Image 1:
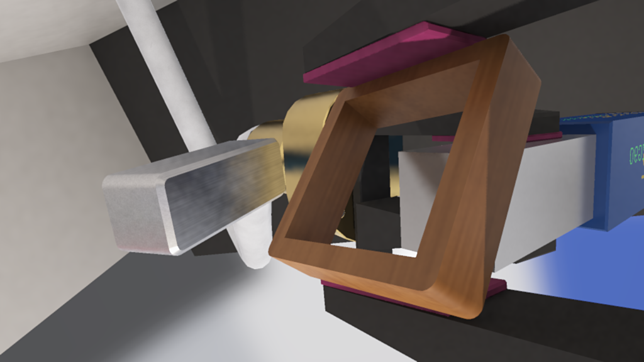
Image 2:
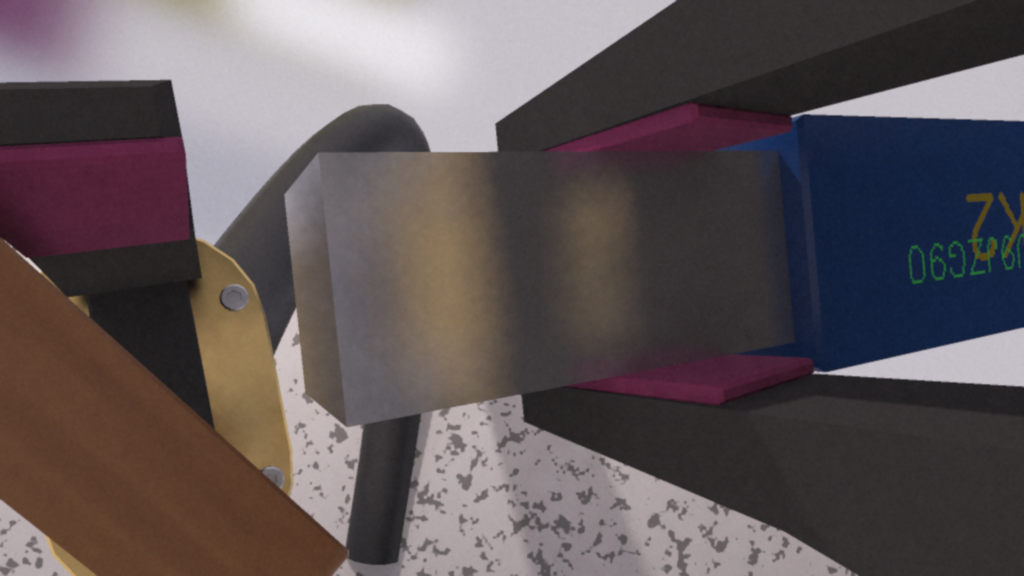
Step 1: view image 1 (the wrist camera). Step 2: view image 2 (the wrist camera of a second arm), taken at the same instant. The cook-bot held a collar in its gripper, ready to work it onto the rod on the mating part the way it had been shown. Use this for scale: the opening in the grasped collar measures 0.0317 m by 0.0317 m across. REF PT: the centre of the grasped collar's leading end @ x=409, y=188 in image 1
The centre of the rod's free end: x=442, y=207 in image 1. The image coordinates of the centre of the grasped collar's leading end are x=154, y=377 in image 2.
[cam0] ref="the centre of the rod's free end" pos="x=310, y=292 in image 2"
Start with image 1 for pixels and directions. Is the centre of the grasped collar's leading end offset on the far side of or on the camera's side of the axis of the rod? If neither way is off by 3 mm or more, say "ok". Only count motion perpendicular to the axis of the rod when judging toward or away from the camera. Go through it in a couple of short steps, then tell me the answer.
Image 1: leading end at x=409, y=188, rod at x=442, y=207
Image 2: leading end at x=154, y=377, rod at x=310, y=292
Let g be the gap along the axis, d the offset away from image 1's camera, and s the offset downward in image 1
s ≈ -5.2 mm
In image 1 it looks 4.4 mm out along the axis: 0.59 g + 0.8 d + 0.04 s = 4.4
In image 2 it looks 14.7 mm out along the axis: 0.99 g - 0.14 d + 0.05 s = 14.7
Solving: g = 14.4 mm, d = -4.9 mm
So: Camera's side
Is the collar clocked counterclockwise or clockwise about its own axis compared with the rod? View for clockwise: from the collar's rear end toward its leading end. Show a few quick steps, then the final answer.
Across its leading end, its midline runs from x=372, y=293 to x=440, y=100
Matched to the rod, that would run from x=363, y=290 to x=449, y=98
So it's rolled about 6° counterclockwise
So: Counterclockwise
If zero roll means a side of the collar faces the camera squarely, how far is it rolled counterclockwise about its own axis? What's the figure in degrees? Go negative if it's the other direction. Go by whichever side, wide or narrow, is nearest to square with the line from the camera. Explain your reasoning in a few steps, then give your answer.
Across its leading end, its midline runs from x=372, y=293 to x=440, y=100
Square to the camera, that would run from x=341, y=271 to x=481, y=101
So it's rolled about 29° counterclockwise
So: 29
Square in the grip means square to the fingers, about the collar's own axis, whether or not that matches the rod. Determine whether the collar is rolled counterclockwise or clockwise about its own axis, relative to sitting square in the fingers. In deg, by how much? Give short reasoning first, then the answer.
Across its leading end, its midline runs from x=372, y=293 to x=440, y=100
Square in the fingers, that would run from x=373, y=293 to x=439, y=100
So it's rolled about 1° clockwise
So: 1° clockwise
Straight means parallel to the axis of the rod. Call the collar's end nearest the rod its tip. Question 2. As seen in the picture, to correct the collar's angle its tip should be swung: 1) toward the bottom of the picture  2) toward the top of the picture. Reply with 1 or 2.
2
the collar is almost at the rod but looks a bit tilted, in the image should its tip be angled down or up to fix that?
its tip should be angled up.
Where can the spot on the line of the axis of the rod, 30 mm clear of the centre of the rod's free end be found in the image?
x=336, y=240
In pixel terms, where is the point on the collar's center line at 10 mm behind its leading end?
x=373, y=160
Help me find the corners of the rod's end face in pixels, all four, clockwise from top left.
x=398, y=151, x=495, y=154, x=494, y=272, x=401, y=248
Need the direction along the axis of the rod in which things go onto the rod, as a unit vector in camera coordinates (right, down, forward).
[0.77, -0.14, 0.62]
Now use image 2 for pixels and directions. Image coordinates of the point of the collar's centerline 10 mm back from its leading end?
x=58, y=461
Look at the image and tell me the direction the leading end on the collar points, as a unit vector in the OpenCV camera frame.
[0.60, -0.67, 0.43]
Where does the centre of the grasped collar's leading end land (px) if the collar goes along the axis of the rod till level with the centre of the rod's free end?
x=312, y=355
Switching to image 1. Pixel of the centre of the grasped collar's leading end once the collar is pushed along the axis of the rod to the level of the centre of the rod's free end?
x=454, y=178
